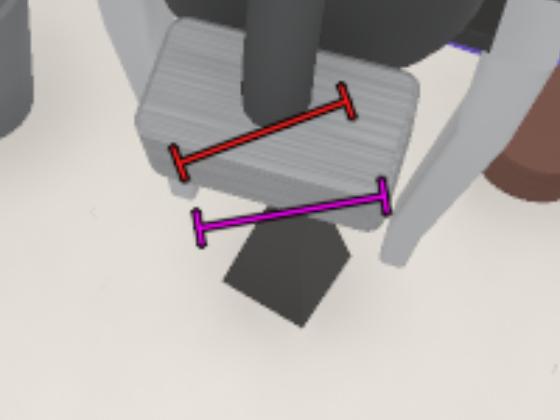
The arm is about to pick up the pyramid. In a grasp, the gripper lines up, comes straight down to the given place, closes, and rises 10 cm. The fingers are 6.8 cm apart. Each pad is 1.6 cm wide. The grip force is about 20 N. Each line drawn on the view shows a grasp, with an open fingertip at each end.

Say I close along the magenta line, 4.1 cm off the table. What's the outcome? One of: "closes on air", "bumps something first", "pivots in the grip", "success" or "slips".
success
